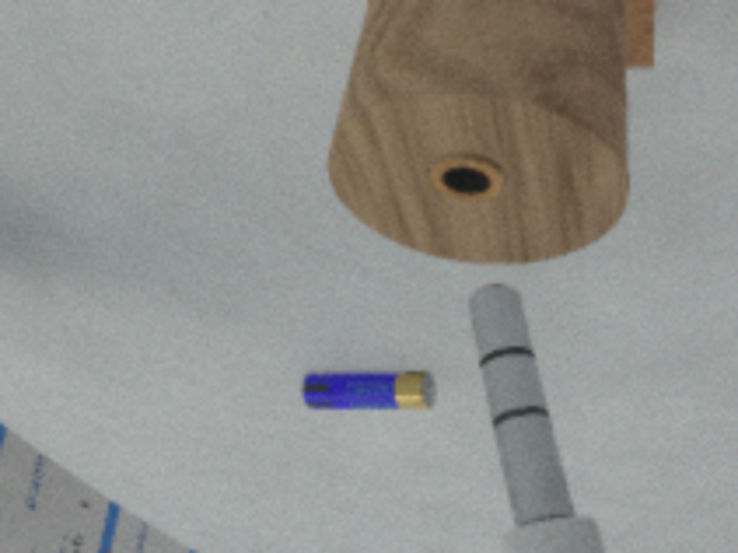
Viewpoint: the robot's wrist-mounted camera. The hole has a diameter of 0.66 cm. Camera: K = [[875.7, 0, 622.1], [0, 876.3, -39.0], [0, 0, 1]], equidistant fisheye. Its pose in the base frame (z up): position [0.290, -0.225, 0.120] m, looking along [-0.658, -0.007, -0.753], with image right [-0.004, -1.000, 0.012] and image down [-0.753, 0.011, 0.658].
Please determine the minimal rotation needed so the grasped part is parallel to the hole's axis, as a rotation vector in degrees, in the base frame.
[-14, -1, 0]

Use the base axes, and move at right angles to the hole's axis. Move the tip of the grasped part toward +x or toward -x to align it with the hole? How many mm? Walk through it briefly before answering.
Move to the right ≈ -4.7 mm, along [-0.18, -0.98, 0.00]
Move further from the camera ≈ 1.2 mm, along [-0.98, 0.18, 0.00]
x: -4.7 × -0.18 + 1.2 × -0.98 = -0.3 mm
=> -x, 0.3 mm

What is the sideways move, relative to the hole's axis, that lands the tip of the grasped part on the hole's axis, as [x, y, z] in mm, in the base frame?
[-0.3, 4.8, 0.0]

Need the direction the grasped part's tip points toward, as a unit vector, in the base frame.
[-0.02, 0.25, -0.97]

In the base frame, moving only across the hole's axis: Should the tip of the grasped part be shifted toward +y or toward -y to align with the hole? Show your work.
Move to the right ≈ -4.7 mm, along [-0.18, -0.98, 0.00]
Move further from the camera ≈ 1.2 mm, along [-0.98, 0.18, 0.00]
y: -4.7 × -0.98 + 1.2 × 0.18 = 4.8 mm
=> +y

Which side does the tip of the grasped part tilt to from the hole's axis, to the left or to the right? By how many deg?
Left, 14°

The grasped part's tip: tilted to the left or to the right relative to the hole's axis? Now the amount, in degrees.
Left, 14°
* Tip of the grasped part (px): (492, 293)
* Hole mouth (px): (466, 180)
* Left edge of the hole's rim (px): (441, 177)
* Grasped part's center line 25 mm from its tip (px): (537, 488)
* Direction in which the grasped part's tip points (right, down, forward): [-0.26, -0.62, 0.74]
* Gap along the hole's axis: 16.7 mm
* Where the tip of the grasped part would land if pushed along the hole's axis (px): (502, 180)
